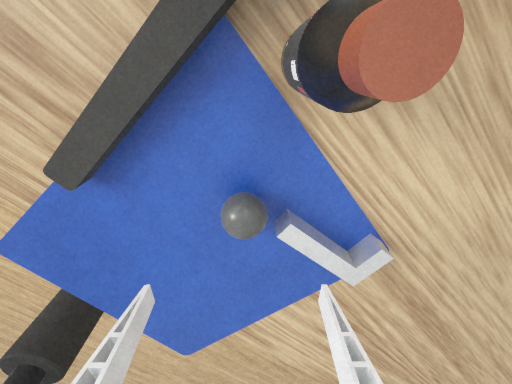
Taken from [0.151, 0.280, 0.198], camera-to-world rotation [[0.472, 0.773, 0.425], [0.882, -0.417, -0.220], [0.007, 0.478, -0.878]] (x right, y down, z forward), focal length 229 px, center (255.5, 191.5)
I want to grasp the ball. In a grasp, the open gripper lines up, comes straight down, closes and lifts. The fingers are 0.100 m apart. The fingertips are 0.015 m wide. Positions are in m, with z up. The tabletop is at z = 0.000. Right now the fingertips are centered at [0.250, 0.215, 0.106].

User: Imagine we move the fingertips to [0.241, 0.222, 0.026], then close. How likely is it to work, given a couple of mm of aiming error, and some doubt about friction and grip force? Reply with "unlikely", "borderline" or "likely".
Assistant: likely
